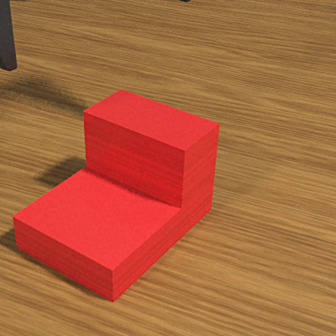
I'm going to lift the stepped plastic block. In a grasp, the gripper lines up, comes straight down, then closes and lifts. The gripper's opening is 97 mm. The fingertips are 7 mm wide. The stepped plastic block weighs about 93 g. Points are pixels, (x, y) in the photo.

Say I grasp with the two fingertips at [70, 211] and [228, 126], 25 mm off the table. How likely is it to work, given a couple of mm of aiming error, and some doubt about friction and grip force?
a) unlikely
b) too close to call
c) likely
c
